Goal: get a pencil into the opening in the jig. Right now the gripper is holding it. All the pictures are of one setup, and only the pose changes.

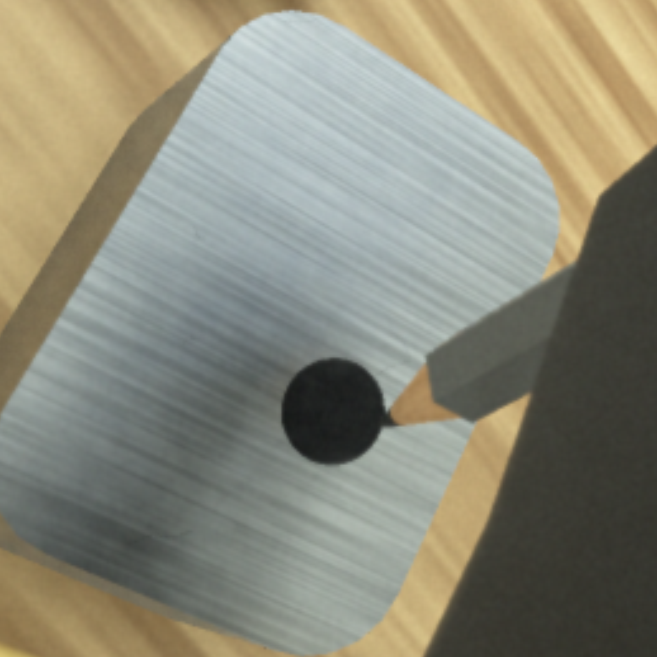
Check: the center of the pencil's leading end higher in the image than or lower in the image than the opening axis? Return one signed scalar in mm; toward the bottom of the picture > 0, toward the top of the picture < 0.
2

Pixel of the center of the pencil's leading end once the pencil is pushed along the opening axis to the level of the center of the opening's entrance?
[367, 424]

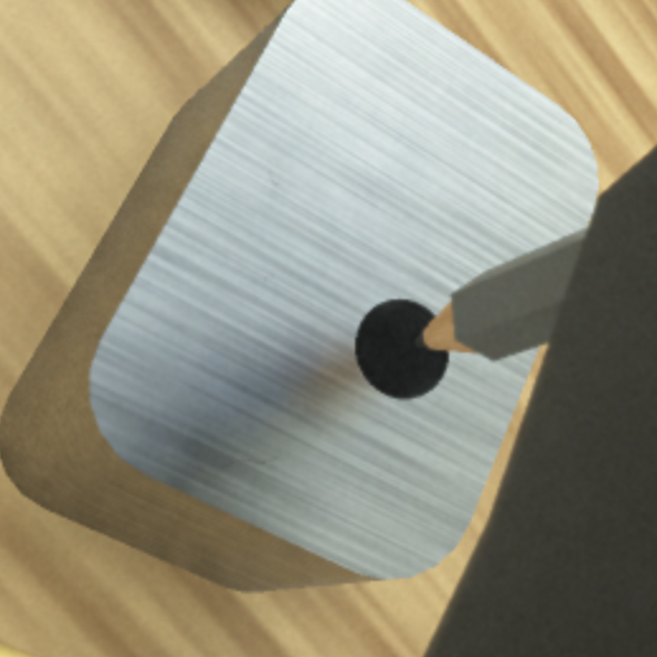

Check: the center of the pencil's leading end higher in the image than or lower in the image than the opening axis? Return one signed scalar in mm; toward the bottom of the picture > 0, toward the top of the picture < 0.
0

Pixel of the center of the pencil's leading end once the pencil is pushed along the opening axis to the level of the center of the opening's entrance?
[403, 348]

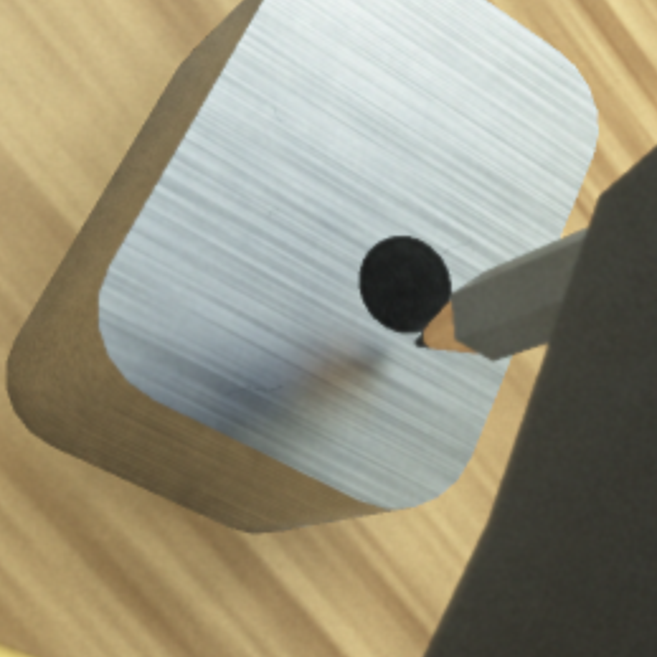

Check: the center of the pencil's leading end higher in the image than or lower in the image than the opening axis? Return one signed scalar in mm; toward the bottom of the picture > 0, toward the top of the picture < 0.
7

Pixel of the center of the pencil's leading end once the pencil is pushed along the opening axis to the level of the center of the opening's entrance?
[402, 349]

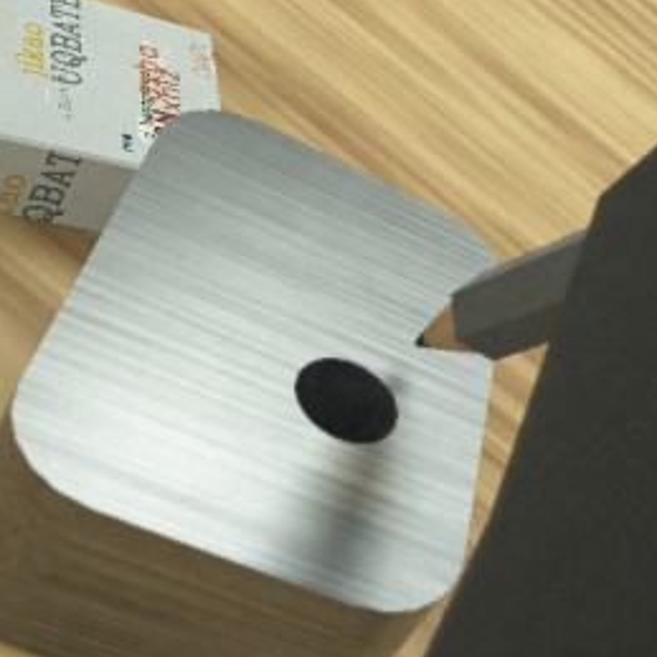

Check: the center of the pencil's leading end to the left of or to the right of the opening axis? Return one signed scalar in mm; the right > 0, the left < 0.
3

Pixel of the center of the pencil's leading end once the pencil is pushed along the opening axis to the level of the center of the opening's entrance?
[407, 358]

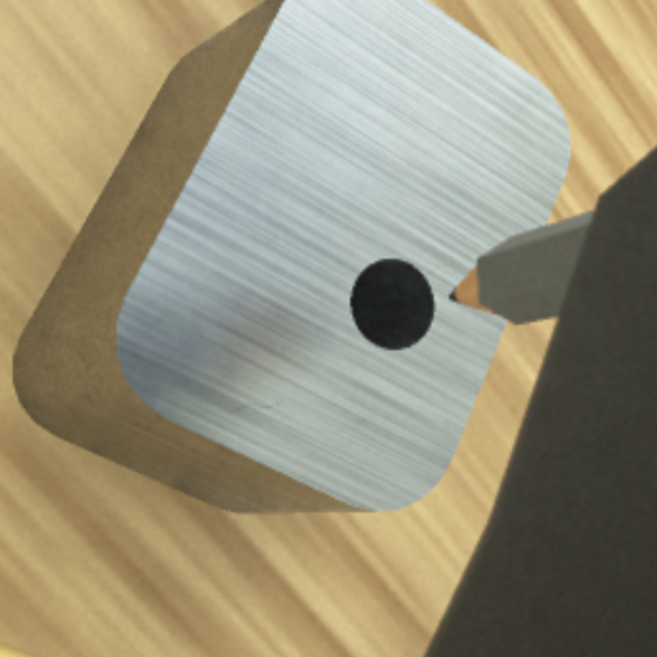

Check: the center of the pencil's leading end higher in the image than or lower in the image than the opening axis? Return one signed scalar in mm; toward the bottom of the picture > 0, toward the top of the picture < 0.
1

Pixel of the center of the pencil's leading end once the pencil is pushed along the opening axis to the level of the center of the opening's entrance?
[377, 314]

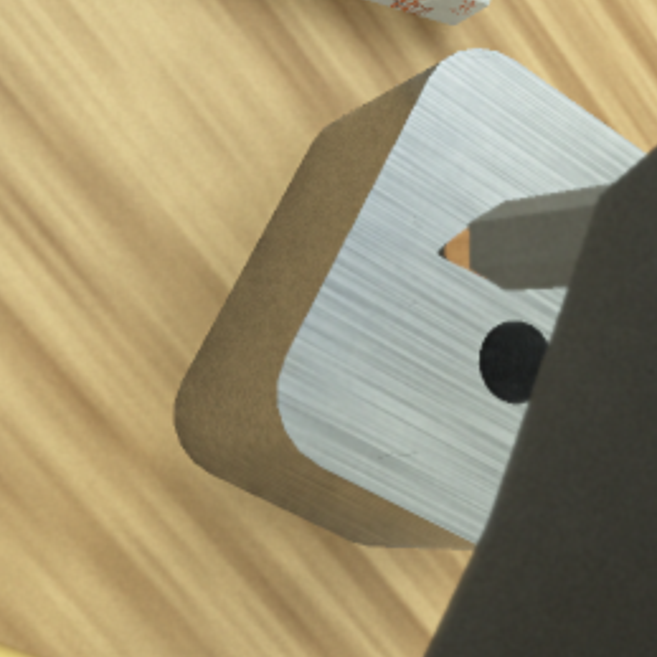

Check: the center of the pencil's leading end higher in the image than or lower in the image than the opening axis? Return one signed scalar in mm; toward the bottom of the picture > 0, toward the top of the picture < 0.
-17

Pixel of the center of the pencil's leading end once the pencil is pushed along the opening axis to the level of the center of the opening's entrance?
[348, 282]

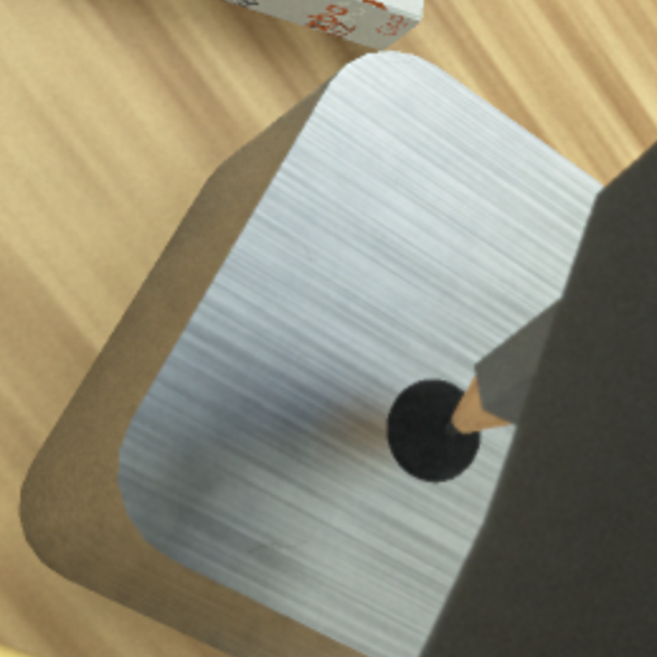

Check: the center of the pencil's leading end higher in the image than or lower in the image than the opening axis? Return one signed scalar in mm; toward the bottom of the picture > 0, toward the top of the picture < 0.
1

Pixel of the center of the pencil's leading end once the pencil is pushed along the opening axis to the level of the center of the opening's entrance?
[438, 433]

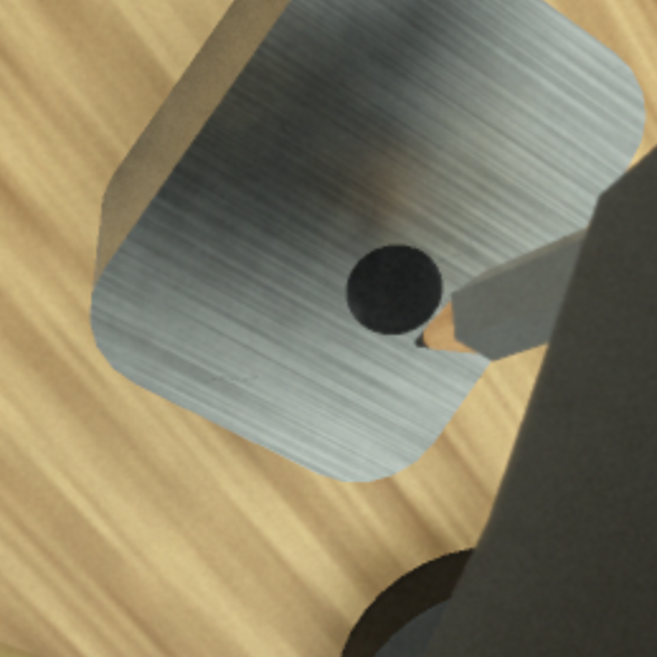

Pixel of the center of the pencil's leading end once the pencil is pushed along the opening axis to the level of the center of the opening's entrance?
[396, 297]
